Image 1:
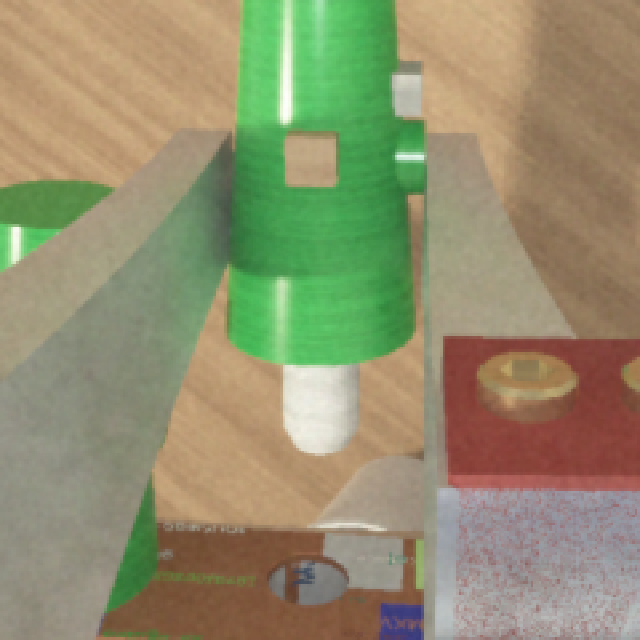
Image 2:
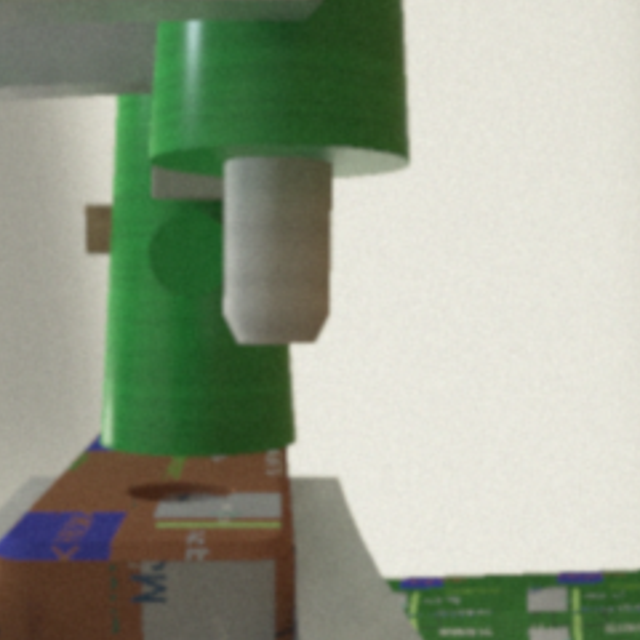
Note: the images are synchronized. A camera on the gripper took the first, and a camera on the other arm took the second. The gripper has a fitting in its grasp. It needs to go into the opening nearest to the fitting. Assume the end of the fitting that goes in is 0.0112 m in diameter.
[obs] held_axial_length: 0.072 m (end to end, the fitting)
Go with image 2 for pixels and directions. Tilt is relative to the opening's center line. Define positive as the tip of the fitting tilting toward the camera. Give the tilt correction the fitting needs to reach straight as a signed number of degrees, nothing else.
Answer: -3

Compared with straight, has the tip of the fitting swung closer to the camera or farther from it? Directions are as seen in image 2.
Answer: closer

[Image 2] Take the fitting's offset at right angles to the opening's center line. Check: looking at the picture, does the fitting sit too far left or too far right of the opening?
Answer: Too far right
